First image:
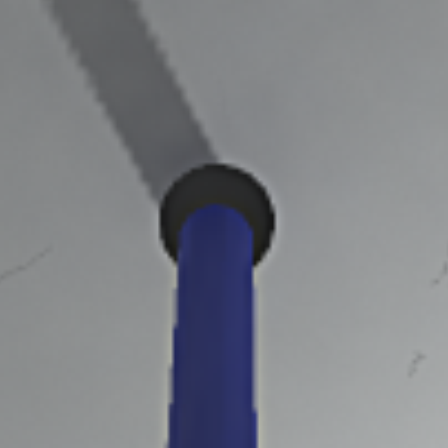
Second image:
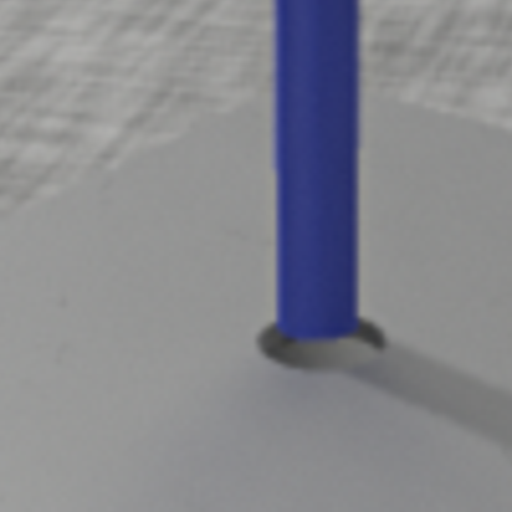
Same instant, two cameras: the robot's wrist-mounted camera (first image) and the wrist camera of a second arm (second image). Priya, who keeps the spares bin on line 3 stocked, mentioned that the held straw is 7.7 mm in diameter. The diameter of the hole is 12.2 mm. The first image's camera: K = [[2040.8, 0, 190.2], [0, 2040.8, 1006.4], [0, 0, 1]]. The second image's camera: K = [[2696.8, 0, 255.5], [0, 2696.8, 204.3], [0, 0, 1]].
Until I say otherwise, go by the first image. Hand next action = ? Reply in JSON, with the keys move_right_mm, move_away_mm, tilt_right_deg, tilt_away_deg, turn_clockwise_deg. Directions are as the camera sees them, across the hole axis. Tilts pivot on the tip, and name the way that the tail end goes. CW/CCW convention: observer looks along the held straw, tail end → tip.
{"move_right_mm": 0.0, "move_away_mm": -1.5, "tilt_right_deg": 0, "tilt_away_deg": 0, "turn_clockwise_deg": 0}

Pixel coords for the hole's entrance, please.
(216, 223)

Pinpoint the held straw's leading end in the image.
(216, 242)

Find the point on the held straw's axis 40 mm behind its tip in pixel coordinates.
(212, 404)

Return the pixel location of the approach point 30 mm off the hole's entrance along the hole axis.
(215, 338)

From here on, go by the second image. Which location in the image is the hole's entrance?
(322, 340)

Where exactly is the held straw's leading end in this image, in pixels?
(317, 322)

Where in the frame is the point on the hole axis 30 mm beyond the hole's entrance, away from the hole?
(319, 41)

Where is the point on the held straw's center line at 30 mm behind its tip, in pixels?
(316, 23)

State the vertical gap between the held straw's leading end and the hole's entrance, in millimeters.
1.1 mm

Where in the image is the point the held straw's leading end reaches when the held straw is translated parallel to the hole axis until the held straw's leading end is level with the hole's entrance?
(318, 333)

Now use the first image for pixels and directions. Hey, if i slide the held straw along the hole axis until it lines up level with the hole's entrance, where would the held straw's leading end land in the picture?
(216, 238)
